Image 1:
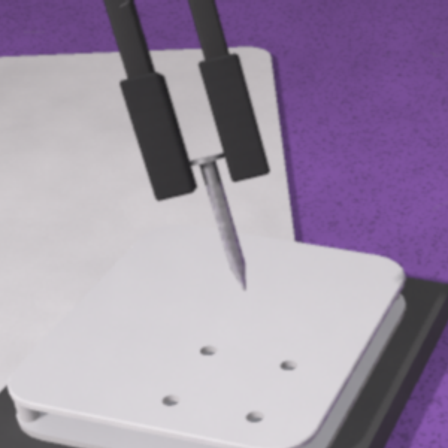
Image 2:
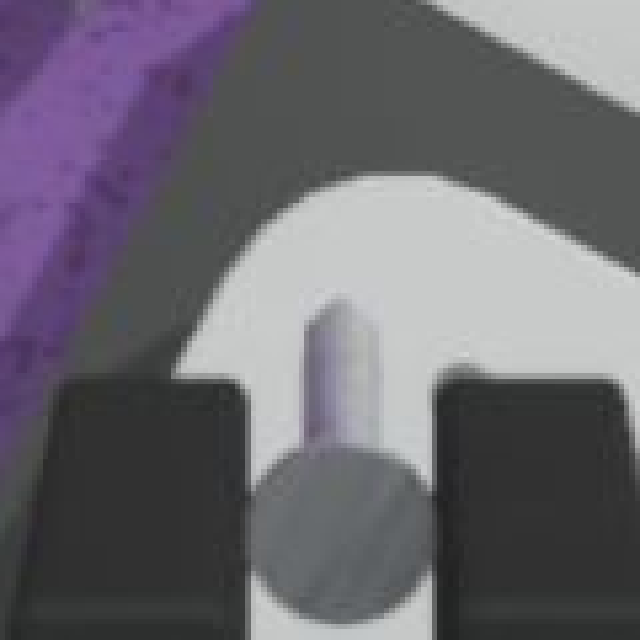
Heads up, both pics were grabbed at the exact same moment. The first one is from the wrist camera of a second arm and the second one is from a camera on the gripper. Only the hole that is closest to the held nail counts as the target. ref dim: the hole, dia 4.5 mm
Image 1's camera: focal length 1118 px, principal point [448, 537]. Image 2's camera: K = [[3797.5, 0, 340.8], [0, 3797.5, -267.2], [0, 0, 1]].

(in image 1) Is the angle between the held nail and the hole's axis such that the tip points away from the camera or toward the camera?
Toward
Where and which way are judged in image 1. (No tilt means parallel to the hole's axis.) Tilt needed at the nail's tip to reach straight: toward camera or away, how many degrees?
Away, 24°
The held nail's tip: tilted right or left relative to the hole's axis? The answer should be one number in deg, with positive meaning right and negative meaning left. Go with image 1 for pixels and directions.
9
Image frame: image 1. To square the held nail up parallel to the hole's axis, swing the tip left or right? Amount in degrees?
Left, 9°
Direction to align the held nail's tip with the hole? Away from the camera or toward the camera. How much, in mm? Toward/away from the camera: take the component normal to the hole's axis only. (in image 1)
Away, 3.1 mm
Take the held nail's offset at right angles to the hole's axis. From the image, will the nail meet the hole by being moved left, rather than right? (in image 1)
Yes
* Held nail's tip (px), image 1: [244, 290]
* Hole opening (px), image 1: [255, 416]
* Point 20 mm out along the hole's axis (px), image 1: [246, 348]
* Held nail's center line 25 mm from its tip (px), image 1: [210, 173]
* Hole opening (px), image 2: [464, 401]
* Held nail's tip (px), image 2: [341, 301]
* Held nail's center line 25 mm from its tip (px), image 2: [341, 504]
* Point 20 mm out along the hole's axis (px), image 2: [414, 383]
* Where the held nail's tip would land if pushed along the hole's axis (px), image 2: [444, 347]
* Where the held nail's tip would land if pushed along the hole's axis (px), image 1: [261, 424]
